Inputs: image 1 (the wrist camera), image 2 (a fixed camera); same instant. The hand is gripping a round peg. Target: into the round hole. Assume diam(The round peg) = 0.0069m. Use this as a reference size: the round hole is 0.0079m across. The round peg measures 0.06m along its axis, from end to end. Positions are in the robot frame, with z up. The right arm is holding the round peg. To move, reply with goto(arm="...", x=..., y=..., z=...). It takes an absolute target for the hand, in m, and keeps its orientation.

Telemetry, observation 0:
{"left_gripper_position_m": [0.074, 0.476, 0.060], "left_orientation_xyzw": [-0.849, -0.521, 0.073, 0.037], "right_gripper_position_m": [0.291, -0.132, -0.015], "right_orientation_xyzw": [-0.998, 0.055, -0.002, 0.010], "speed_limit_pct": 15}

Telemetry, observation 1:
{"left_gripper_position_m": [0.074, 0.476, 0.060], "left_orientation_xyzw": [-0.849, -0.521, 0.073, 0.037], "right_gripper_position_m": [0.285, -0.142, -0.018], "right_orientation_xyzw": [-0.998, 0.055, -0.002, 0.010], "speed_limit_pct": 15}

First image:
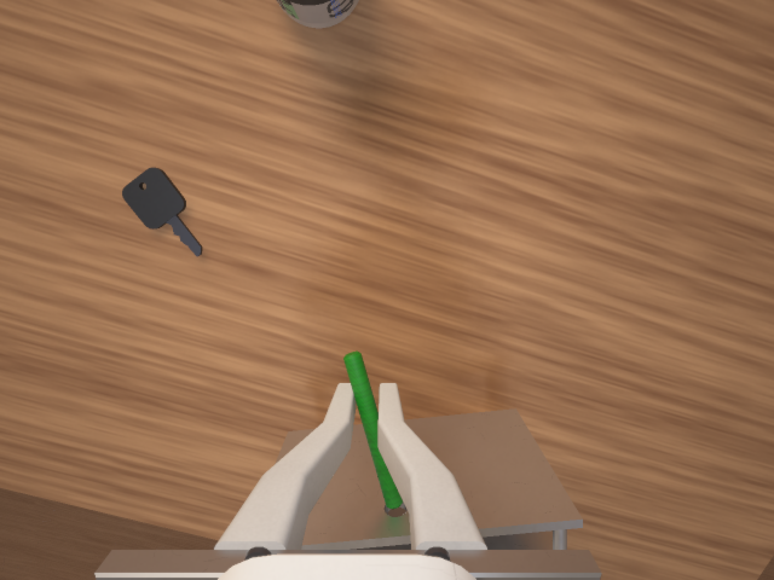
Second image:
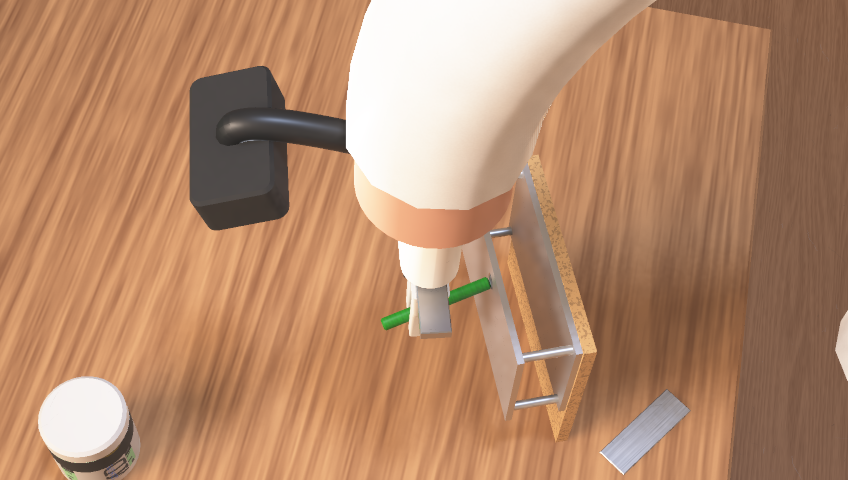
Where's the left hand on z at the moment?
0.060 m
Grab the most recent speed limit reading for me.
15%
